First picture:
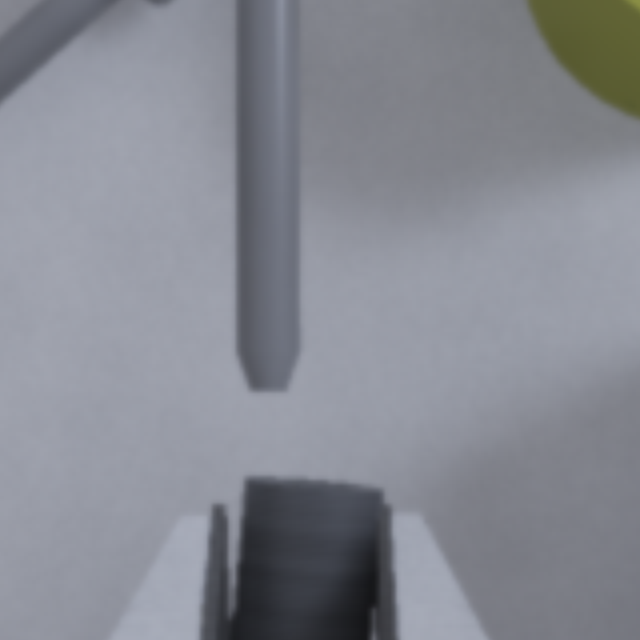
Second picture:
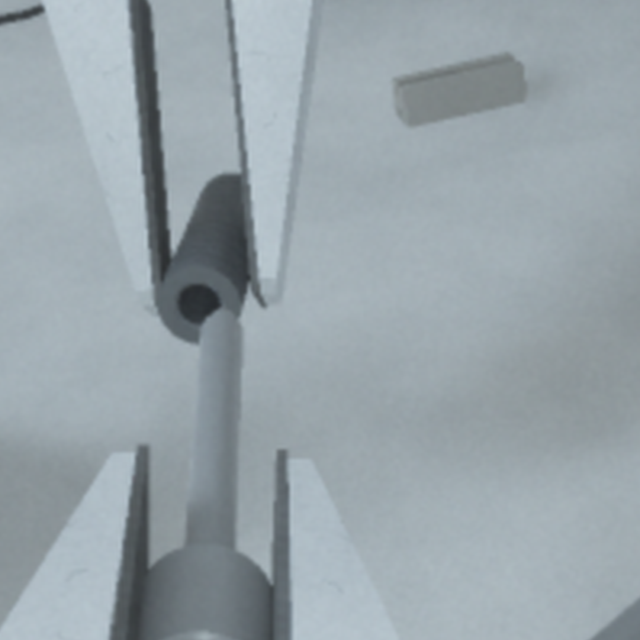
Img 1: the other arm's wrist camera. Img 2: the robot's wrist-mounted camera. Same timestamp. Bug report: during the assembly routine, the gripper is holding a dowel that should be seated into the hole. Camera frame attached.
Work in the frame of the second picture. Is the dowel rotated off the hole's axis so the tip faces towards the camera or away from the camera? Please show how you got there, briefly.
Tip at (222, 319)
50 mm back along its center line: (207, 585)
If it were straight, that would be at (153, 540)
The difference has a component of 27.9 px away from the camera
At about 9.0 px/mm, that's 27.9 / 9.0 = 3.1 mm
Its rear end leans asin(3.1 / 50) = 4° that way, so its tip points towards the camera
Answer: Towards
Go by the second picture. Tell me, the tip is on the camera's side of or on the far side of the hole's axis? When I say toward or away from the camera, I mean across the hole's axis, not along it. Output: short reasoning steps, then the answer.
The second picture: tip at (222, 319), hole at (198, 306)
The first picture: tip at (268, 390), hole at (314, 483)
Let g be the gap along the axis, d the offset away from the second picture's camera, and s the offset to the right in the second picture
s ≈ 3.4 mm
In the second picture it looks 0.5 mm out along the axis: 0.43 g + 0.9 d - 0.02 s = 0.5
In the first picture it looks 6.8 mm out along the axis: 1.0 g + 0.06 d + 0.03 s = 6.8
Solving: g = 6.9 mm, d = -2.6 mm
Answer: Camera's side
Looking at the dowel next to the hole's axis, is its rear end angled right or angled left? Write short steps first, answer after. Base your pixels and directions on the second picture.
Tip at (222, 319)
50 mm back along its center line: (207, 585)
If it were straight, that would be at (153, 540)
The difference has a component of 67.1 px right
At about 10.66 px/mm, that's 67.1 / 10.66 = 6.3 mm
Its rear end leans asin(6.3 / 50) = 7° that way, so its tip points left
Answer: Right
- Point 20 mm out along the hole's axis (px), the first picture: (334, 228)
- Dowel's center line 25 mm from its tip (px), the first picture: (267, 79)
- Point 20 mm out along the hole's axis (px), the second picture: (174, 376)
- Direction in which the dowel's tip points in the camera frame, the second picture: [0.07, -0.43, 0.90]
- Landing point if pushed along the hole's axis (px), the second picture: (229, 296)
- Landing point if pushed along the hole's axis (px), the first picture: (260, 479)
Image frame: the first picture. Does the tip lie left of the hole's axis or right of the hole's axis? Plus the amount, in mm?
Left, 4.2 mm
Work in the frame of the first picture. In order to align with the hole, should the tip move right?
Yes
